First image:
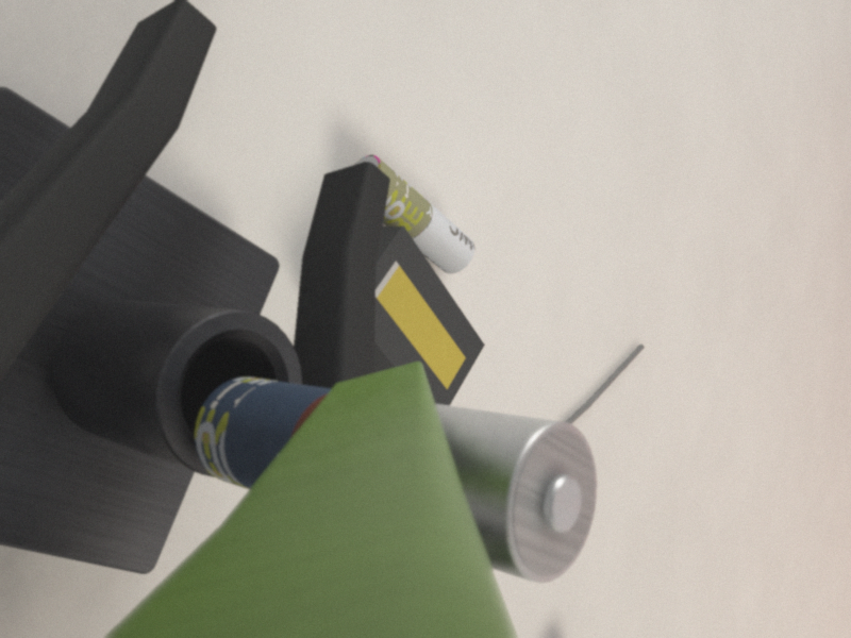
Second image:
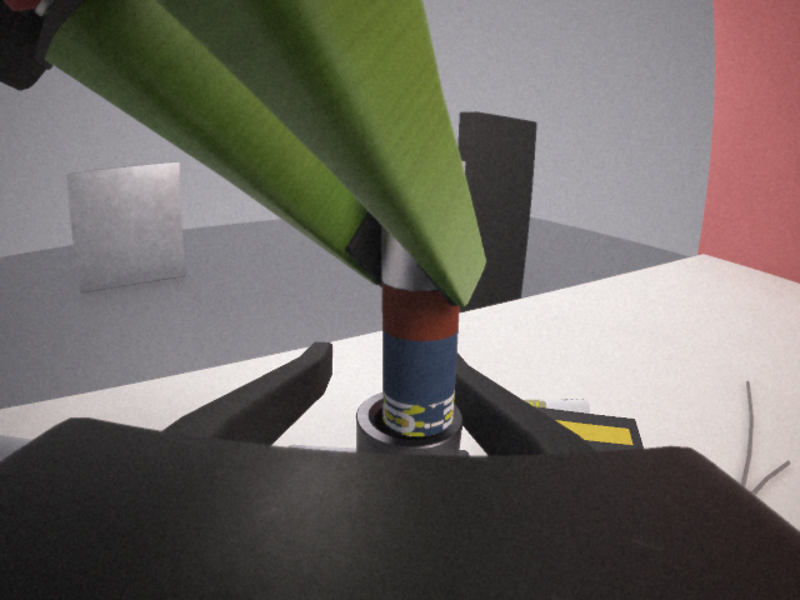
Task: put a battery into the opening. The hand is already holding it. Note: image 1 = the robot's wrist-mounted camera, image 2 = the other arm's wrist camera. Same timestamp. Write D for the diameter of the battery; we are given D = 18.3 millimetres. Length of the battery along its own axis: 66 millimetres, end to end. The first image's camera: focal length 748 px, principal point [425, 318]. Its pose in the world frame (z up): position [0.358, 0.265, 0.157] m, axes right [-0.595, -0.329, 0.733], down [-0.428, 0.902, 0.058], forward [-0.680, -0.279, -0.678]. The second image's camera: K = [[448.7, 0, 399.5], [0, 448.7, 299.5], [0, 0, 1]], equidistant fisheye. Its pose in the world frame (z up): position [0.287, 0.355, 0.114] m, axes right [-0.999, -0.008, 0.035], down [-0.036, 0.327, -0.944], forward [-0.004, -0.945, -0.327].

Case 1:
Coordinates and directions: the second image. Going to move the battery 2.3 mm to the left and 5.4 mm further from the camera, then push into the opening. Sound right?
Yes. It's already straight, so go ahead.
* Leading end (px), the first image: [241, 429]
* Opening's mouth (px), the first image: [236, 394]
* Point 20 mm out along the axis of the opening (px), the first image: [307, 409]
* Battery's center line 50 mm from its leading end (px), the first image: [458, 479]
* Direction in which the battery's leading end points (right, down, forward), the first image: [-0.72, -0.03, 0.69]
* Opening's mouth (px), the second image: [409, 415]
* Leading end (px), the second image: [417, 417]
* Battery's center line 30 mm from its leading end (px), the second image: [420, 310]
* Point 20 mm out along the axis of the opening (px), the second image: [413, 350]
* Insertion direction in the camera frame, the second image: [-0.04, 0.94, 0.33]
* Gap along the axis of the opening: 2.8 mm
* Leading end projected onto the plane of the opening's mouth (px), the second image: [417, 426]
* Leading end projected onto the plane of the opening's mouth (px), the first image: [232, 427]
